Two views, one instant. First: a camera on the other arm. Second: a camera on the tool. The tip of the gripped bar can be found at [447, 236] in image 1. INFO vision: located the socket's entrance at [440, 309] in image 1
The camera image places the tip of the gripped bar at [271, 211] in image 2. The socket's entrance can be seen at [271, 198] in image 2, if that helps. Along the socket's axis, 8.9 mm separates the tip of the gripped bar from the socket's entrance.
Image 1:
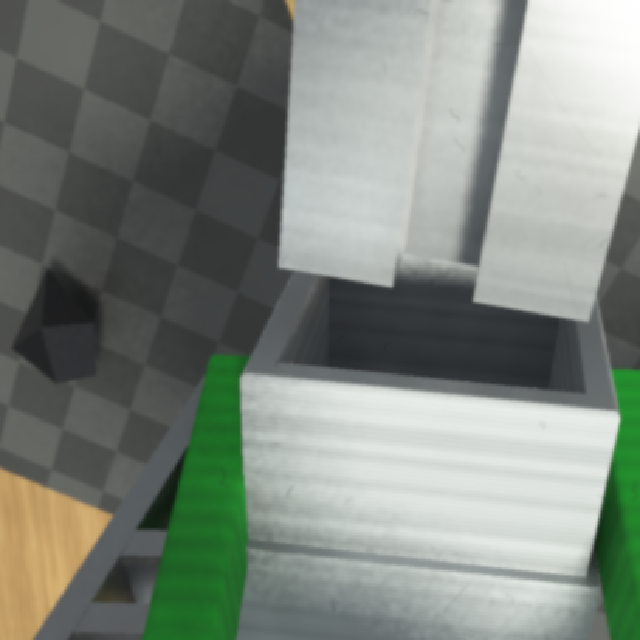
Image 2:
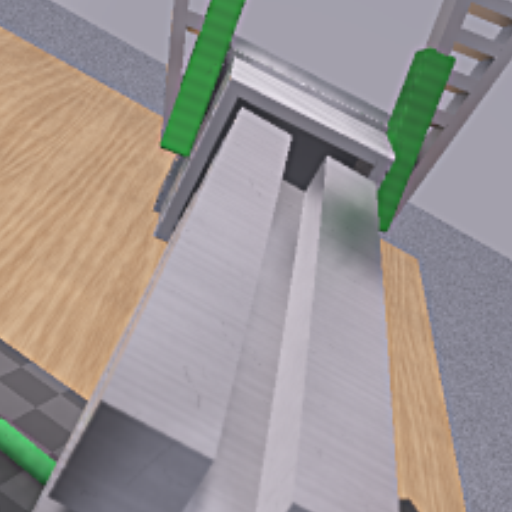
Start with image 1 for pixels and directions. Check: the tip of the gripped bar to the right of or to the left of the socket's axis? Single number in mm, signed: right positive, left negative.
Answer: 0.0

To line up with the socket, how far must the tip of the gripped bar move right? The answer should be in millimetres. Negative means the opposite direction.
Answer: 0.0

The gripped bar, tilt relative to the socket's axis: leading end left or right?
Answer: left

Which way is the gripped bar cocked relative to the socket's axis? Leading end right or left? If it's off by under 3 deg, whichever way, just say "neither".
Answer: left

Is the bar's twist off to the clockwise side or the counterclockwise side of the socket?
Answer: clockwise

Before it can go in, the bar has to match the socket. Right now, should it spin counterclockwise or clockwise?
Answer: counterclockwise

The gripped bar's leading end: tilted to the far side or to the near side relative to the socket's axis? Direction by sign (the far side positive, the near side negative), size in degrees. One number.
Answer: 0.1
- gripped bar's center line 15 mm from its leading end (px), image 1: [469, 99]
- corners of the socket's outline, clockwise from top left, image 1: [329, 244], [568, 267], [586, 393], [277, 362]
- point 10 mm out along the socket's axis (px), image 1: [448, 227]
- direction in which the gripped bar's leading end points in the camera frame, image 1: [-0.13, 0.85, 0.51]
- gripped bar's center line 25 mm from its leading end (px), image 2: [262, 247]
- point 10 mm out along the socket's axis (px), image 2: [271, 212]
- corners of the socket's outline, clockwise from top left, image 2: [237, 96], [374, 165], [303, 293], [172, 230]
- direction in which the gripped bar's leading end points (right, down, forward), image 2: [0.11, -0.40, 0.91]
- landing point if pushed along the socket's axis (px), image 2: [271, 198]
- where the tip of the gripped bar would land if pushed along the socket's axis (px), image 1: [440, 309]
